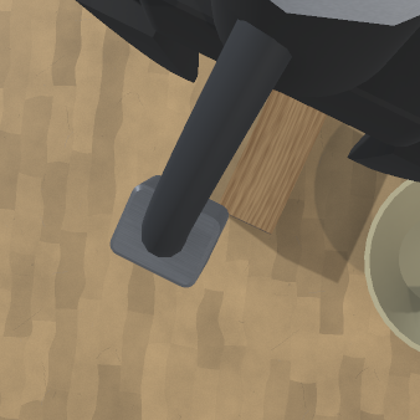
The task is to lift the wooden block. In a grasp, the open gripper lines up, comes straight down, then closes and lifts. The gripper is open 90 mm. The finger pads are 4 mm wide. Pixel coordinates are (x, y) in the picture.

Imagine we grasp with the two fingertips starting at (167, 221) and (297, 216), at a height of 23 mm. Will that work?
No.
